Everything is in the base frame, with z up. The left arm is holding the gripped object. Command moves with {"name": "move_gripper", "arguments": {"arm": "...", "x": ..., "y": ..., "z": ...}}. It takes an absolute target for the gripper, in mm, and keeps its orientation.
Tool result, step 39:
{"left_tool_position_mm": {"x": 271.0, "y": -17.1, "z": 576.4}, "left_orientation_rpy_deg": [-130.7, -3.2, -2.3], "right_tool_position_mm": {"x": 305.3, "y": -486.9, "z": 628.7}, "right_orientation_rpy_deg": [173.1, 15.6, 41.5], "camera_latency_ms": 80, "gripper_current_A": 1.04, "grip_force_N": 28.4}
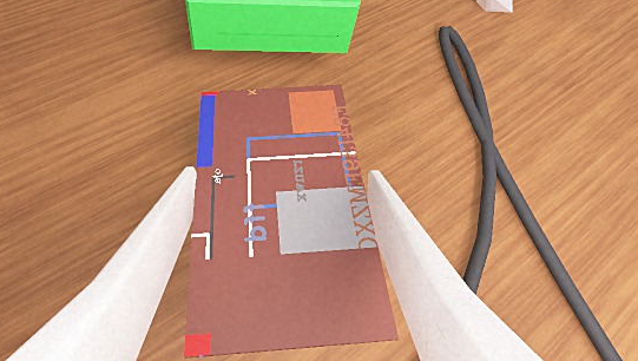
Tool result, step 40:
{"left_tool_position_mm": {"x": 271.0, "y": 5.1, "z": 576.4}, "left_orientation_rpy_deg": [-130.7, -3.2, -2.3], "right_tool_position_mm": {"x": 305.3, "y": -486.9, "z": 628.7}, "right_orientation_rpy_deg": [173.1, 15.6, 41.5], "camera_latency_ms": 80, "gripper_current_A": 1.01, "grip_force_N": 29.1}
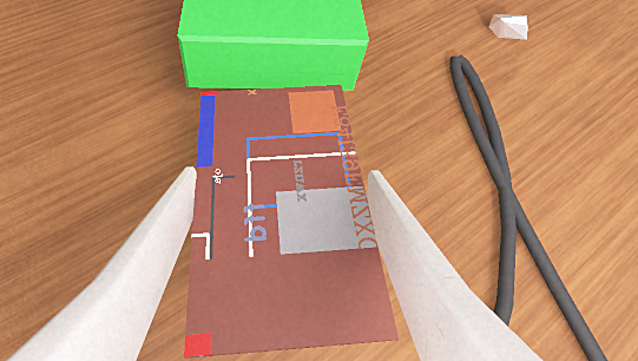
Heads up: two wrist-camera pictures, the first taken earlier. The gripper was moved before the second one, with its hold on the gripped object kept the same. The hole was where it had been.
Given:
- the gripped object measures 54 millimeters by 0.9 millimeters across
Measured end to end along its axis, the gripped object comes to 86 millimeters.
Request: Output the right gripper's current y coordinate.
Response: -486.9
